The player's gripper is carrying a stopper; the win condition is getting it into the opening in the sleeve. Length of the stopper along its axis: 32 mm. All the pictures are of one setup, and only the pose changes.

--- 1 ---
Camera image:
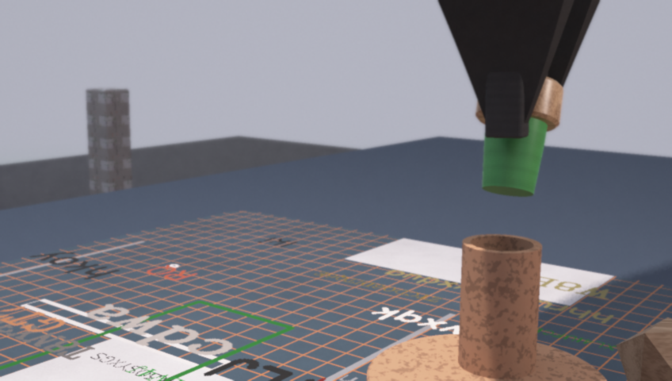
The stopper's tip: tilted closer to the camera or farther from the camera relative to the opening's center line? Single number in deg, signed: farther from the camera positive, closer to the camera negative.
-20
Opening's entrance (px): [501, 243]
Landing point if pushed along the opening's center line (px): [505, 239]
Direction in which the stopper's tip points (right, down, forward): [-0.16, 0.97, -0.16]
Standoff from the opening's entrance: 14 mm

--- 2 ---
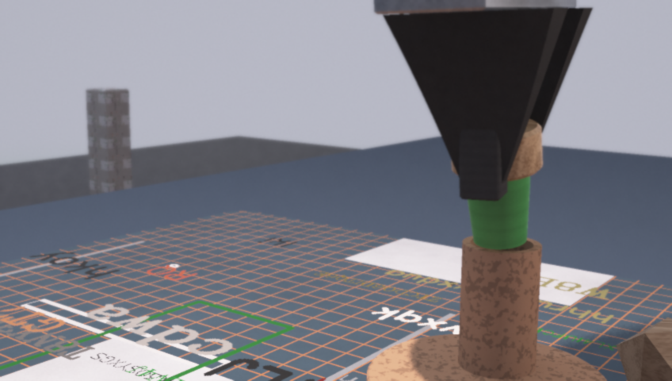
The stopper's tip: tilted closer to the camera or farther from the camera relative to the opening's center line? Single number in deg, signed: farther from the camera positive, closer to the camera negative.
9
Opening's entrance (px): [501, 243]
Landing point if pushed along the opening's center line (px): [499, 247]
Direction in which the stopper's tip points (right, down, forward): [0.10, 0.95, 0.29]
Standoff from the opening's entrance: 2 mm

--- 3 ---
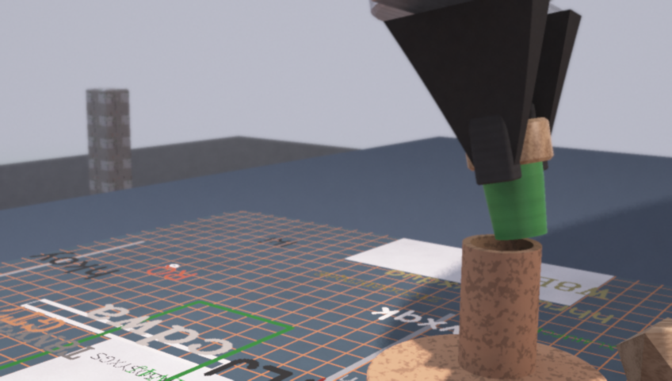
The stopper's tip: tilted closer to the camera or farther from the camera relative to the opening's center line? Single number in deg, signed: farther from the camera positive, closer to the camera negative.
-7
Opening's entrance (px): [501, 243]
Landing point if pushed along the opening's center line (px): [520, 242]
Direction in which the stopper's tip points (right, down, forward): [0.15, 0.99, 0.01]
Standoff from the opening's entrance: 2 mm

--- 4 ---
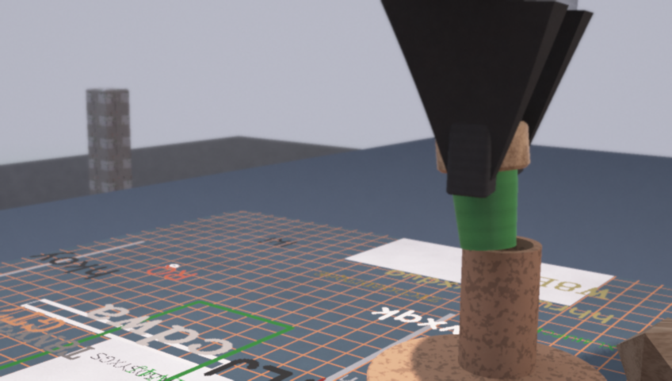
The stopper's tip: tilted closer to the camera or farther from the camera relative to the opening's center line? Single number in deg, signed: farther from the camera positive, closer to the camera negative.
-5
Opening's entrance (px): [501, 243]
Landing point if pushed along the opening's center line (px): [487, 257]
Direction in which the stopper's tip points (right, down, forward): [0.07, 1.00, 0.06]
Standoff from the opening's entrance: 3 mm

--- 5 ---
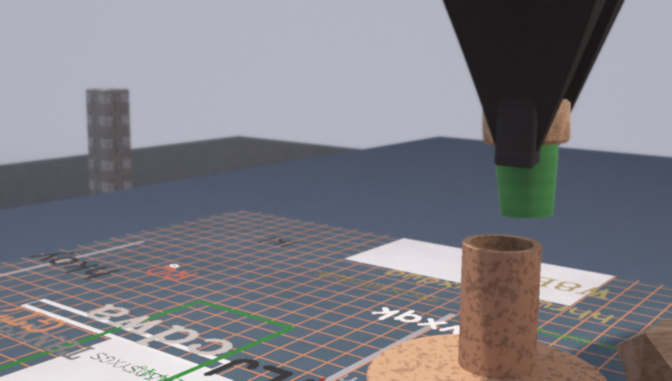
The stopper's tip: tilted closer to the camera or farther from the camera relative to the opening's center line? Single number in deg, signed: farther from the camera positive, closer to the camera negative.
-3
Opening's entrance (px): [501, 243]
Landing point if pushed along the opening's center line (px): [525, 242]
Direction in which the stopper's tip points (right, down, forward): [0.03, 0.99, 0.10]
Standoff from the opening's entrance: 8 mm

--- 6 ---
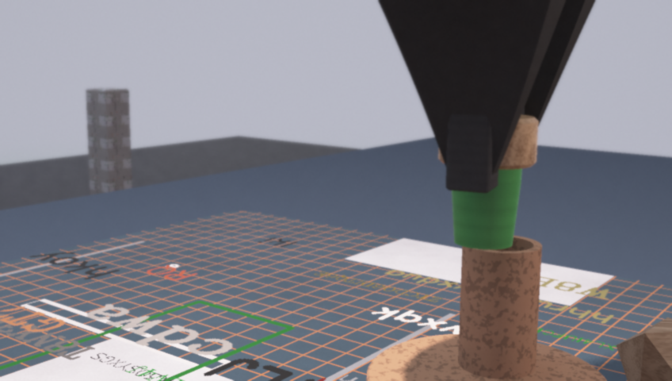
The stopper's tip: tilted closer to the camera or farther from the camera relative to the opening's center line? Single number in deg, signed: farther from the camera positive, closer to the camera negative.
-1
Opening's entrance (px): [501, 243]
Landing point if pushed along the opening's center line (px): [482, 265]
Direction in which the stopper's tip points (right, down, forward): [-0.02, 0.99, 0.14]
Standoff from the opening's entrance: 6 mm

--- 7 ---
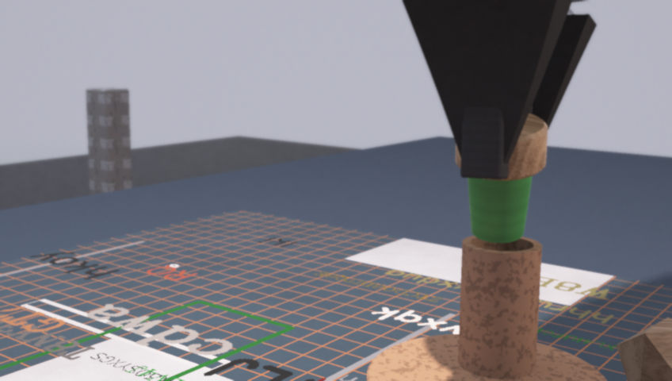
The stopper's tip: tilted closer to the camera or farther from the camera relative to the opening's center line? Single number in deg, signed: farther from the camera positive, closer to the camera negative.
14
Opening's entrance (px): [501, 243]
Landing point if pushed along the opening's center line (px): [496, 244]
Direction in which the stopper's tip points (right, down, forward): [0.04, 0.92, 0.39]
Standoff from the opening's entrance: 4 mm

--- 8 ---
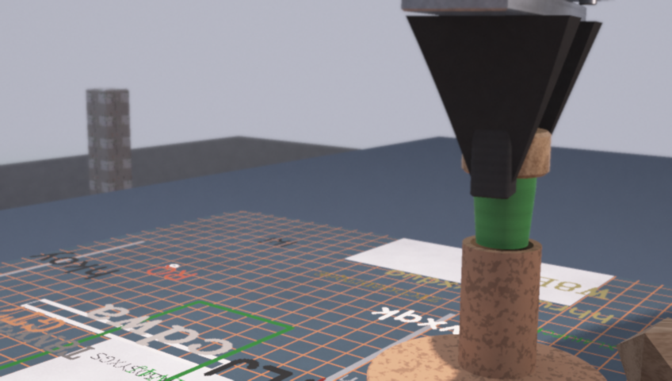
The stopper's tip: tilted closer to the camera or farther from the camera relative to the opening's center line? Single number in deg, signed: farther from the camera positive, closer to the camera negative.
0
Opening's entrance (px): [501, 243]
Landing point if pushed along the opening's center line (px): [501, 243]
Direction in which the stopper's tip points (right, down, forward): [-0.01, 0.99, 0.16]
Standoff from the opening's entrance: 0 mm
